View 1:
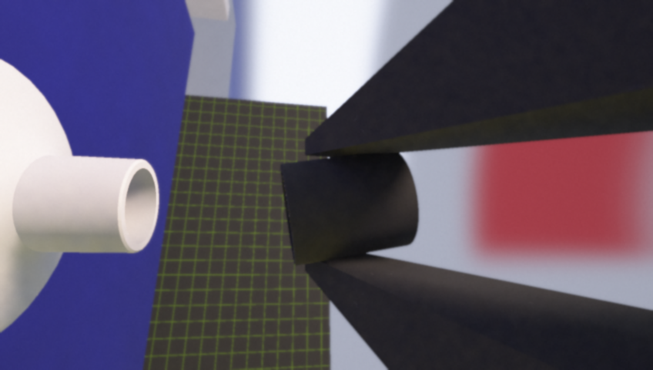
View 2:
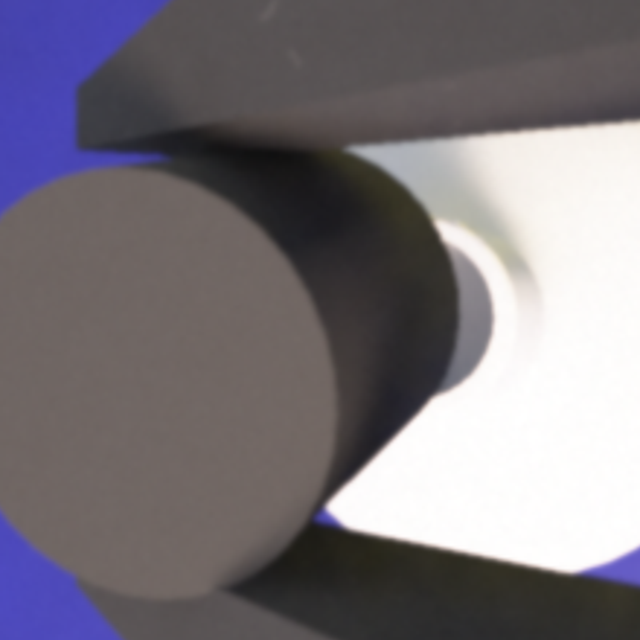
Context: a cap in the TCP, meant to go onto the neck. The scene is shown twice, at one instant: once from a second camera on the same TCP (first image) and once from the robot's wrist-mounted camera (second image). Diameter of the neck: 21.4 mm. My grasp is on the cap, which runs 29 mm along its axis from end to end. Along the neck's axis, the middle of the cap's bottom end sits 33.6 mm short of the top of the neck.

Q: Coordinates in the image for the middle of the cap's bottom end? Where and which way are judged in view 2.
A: (299, 302)

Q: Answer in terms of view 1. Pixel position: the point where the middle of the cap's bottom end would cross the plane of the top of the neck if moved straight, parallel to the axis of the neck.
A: (141, 210)

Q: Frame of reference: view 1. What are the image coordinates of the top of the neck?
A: (142, 205)

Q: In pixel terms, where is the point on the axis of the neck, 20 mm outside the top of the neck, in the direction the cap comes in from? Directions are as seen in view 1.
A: (231, 208)

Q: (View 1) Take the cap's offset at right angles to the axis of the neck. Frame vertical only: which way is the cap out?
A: Toward the bottom

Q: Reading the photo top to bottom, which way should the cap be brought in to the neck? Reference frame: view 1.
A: Toward the top

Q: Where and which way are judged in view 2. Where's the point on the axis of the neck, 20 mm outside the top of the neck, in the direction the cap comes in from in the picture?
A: (350, 316)

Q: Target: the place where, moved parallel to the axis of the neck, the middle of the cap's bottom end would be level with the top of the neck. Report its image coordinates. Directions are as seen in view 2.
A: (410, 306)

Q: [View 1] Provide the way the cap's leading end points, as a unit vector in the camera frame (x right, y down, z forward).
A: [-0.98, 0.14, -0.16]

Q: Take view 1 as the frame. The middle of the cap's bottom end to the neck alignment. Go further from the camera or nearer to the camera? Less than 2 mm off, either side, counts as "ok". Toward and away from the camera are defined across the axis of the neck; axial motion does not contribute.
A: ok

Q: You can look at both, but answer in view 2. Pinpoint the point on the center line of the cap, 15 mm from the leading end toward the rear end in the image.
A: (222, 339)

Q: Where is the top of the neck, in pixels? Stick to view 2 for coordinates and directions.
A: (409, 316)

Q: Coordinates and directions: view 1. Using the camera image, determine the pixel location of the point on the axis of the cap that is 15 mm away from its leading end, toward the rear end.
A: (345, 205)

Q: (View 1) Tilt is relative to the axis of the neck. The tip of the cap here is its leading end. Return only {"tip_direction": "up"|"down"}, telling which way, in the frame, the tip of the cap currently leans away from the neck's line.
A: {"tip_direction": "down"}

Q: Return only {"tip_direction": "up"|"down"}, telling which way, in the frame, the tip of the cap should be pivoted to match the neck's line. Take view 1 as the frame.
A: {"tip_direction": "up"}

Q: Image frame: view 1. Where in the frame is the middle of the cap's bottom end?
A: (287, 214)

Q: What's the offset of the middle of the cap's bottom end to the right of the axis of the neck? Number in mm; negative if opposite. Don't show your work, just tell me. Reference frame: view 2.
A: 0.2

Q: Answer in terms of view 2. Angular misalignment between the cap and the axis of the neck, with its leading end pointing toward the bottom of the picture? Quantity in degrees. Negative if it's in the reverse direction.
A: -10

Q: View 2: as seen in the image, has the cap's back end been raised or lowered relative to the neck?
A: it's been lowered.
